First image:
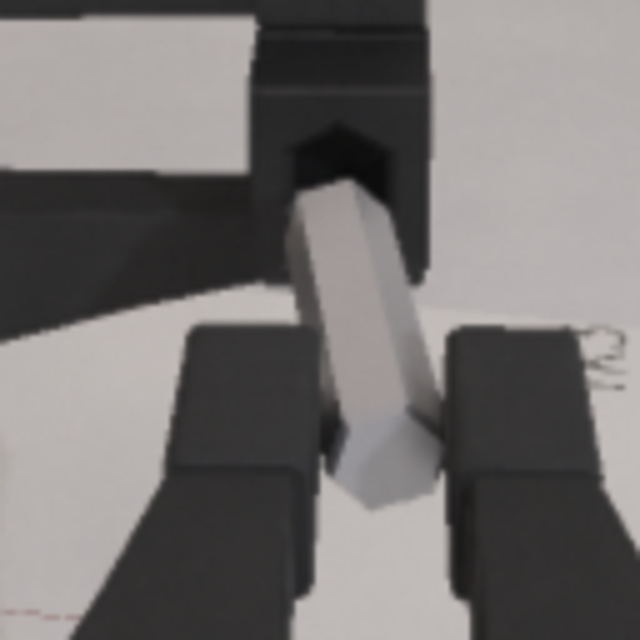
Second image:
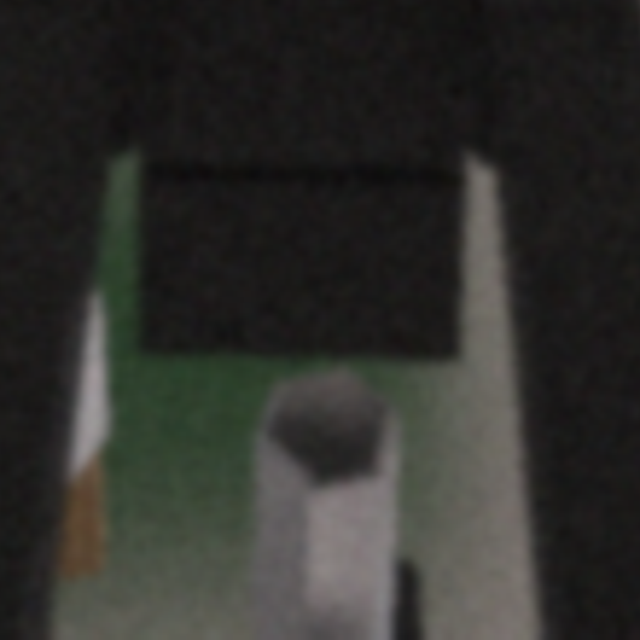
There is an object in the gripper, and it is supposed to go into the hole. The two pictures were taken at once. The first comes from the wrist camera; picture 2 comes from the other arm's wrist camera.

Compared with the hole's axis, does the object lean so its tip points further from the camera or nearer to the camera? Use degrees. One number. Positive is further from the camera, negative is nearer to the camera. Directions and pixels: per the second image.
-8
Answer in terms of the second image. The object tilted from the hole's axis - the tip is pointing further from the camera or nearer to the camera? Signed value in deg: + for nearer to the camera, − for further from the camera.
8
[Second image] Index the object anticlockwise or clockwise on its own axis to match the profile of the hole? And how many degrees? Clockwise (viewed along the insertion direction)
anticlockwise, 16°
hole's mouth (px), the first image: (339, 182)
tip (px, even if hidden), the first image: (335, 223)
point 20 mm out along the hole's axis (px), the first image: (333, 304)
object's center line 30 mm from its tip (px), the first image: (385, 443)
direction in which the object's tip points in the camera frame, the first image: [-0.10, -0.30, 0.95]
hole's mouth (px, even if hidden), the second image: (300, 263)
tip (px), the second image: (328, 421)
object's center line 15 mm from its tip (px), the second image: (323, 602)
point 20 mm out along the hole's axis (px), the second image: (296, 554)
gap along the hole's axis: 10.6 mm
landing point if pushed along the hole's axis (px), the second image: (331, 265)
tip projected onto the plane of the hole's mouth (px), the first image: (338, 163)
